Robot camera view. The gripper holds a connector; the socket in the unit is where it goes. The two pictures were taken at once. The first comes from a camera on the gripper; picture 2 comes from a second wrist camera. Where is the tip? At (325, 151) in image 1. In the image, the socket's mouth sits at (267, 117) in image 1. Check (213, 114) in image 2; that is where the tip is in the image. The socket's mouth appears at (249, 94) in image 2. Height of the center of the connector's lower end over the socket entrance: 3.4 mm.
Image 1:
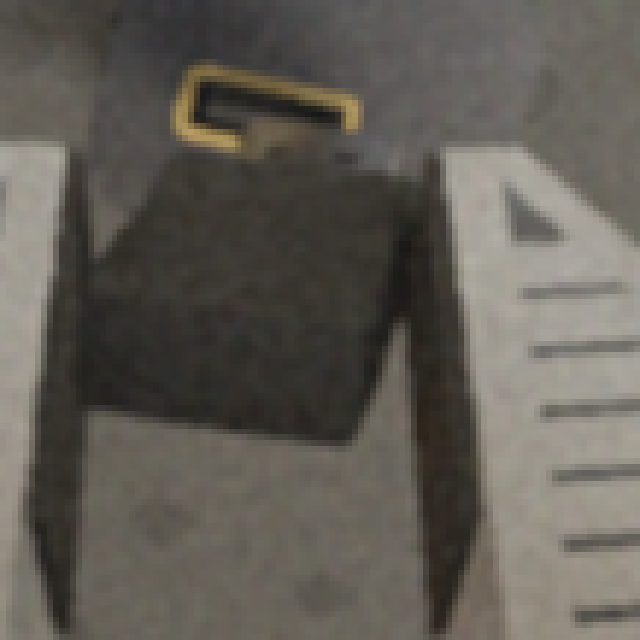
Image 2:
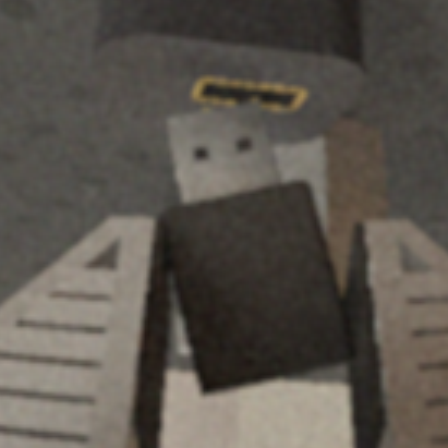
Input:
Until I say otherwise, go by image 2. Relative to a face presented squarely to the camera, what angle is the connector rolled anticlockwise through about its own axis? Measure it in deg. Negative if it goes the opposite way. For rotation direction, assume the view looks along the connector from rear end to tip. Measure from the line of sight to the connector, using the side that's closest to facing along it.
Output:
-3.3

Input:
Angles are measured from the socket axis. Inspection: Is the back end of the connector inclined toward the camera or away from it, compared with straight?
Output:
The back end is inclined 3.4° away from the camera.

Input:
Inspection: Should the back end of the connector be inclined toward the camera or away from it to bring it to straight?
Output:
The back end should be inclined 3.4° toward the camera.

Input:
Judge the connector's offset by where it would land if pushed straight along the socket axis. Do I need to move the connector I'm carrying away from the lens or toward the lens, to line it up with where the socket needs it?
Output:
I need to move it away from the lens.

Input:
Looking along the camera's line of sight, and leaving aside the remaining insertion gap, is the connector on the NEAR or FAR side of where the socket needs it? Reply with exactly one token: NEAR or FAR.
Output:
NEAR

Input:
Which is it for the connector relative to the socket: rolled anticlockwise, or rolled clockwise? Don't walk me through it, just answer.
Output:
Anticlockwise

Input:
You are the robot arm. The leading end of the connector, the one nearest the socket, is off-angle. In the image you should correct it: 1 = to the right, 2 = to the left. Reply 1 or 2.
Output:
1

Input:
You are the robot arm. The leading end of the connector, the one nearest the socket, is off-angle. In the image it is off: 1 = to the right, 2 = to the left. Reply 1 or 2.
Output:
2
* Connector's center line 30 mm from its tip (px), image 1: (231, 336)
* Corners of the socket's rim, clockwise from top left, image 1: (198, 72), (352, 106), (335, 160), (182, 127)
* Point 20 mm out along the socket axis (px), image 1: (270, 243)
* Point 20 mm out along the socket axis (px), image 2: (247, 242)
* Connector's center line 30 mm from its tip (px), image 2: (269, 343)
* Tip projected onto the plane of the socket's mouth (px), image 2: (213, 89)
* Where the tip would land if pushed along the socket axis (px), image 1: (323, 131)

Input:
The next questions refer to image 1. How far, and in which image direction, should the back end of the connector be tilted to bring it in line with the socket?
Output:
13.3° to the right

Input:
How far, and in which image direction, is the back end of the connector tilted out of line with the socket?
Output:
13.3° to the left

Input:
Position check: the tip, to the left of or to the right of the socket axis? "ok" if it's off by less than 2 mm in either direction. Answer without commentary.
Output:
Right
